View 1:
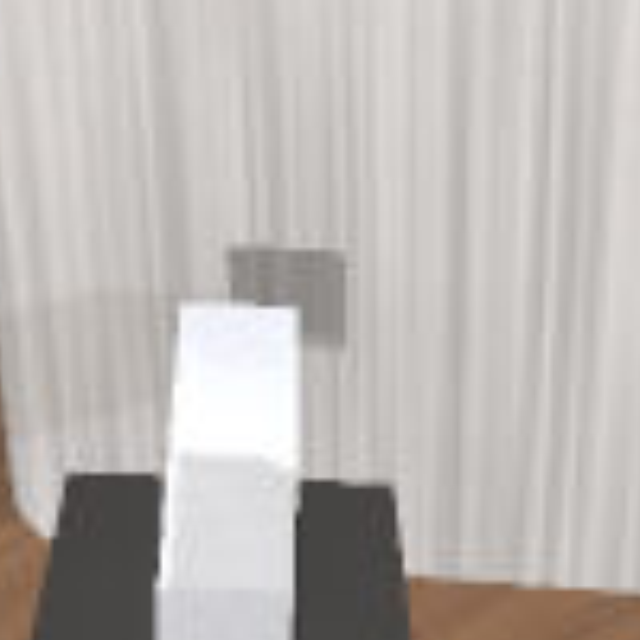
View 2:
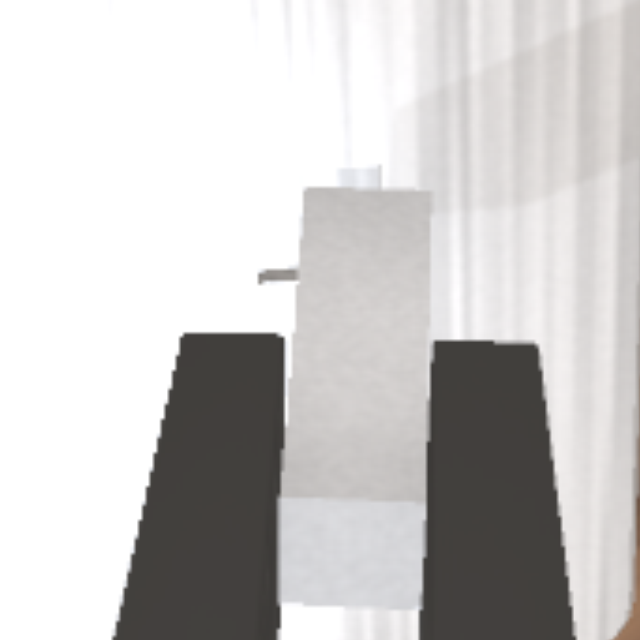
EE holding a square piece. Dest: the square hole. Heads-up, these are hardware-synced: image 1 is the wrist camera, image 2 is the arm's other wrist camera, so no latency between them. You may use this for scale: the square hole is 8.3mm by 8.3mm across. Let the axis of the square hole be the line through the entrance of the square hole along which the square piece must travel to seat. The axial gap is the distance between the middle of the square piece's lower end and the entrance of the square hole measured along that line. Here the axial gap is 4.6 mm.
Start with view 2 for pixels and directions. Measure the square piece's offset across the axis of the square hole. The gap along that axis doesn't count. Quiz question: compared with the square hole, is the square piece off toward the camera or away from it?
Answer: Toward it

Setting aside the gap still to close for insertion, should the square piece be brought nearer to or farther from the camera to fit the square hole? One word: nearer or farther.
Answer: farther

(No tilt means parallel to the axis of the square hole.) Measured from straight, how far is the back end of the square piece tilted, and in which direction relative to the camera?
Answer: 2°, away from the camera

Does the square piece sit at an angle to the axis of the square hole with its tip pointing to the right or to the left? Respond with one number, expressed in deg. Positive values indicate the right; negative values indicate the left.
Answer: 7

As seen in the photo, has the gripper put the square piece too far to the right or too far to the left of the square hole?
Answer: It has put it too far to the right.

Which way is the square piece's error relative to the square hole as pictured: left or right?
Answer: Right
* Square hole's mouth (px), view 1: (286, 297)
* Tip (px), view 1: (238, 353)
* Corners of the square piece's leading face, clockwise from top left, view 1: (180, 303), (297, 307), (293, 402), (179, 398)
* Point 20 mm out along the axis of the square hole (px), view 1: (244, 482)
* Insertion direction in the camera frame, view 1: [0.22, -0.65, 0.73]
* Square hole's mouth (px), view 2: (317, 225)
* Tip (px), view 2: (366, 240)
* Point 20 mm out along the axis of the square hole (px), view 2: (345, 405)
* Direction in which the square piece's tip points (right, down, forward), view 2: [0.10, -0.62, 0.78]
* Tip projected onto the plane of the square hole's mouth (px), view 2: (359, 201)
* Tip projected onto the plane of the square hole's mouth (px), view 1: (247, 313)

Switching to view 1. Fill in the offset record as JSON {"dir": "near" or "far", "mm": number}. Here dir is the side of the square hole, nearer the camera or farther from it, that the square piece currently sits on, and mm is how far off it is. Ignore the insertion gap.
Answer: {"dir": "far", "mm": 2.1}

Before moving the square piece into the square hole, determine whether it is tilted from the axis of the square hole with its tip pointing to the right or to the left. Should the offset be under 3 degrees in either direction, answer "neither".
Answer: Left

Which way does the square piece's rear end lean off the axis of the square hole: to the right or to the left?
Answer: Right
